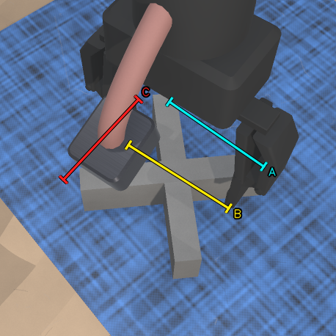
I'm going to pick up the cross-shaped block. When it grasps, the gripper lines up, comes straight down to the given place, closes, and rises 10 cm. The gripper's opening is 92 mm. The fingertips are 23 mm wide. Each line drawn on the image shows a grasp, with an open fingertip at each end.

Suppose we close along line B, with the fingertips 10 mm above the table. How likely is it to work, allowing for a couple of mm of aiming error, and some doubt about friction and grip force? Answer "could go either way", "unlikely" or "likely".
likely
